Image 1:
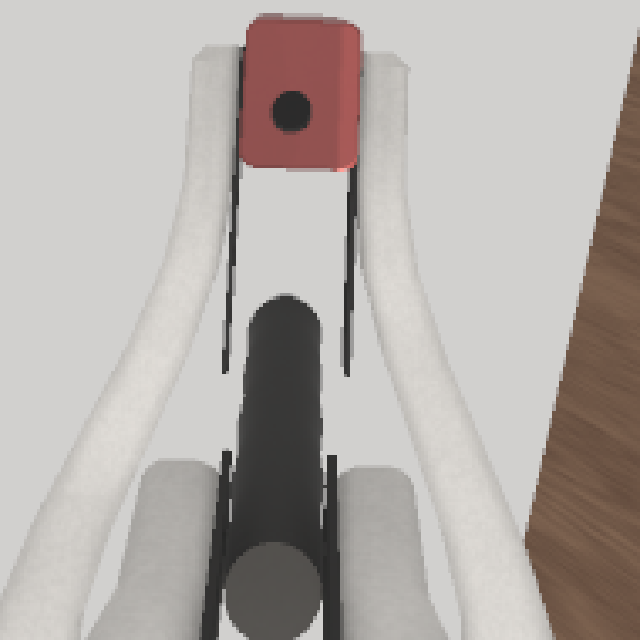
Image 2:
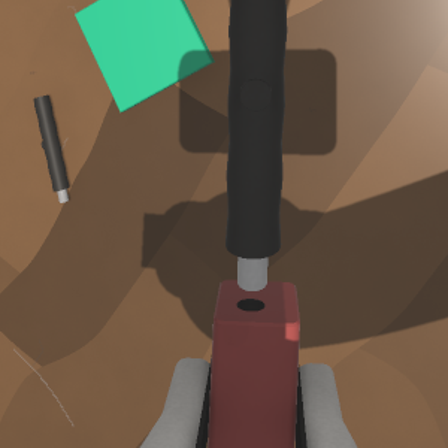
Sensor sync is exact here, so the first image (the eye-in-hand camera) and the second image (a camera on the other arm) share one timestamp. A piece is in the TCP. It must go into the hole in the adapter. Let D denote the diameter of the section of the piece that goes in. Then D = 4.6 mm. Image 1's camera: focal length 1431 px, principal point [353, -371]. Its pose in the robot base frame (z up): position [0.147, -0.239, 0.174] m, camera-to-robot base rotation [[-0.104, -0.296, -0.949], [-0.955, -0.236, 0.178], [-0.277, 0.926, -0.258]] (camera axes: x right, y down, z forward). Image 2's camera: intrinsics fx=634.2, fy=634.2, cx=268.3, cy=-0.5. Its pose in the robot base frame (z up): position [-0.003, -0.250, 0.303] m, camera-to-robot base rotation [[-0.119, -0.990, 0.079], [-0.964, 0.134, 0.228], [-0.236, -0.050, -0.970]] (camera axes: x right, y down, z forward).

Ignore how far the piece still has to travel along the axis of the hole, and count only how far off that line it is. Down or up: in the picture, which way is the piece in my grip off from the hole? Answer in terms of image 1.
down
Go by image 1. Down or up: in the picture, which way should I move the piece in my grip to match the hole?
up
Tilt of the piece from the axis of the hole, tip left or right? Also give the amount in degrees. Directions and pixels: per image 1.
Right, 1°
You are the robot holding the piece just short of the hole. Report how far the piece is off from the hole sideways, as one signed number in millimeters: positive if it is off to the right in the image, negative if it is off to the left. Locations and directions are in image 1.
-1 mm
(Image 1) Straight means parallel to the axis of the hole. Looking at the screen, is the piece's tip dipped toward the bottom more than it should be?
No
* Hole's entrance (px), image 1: [291, 112]
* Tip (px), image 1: [285, 312]
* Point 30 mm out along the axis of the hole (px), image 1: [295, 133]
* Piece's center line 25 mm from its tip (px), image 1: [281, 411]
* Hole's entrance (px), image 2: [250, 305]
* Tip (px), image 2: [252, 282]
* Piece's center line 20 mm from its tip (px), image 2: [255, 158]
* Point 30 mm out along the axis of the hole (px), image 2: [257, 143]
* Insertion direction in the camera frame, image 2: [-0.04, 1.00, -0.03]
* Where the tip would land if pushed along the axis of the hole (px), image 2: [248, 368]
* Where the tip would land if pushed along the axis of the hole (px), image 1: [284, 290]
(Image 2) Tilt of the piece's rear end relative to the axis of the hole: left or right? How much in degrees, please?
Left, 1°
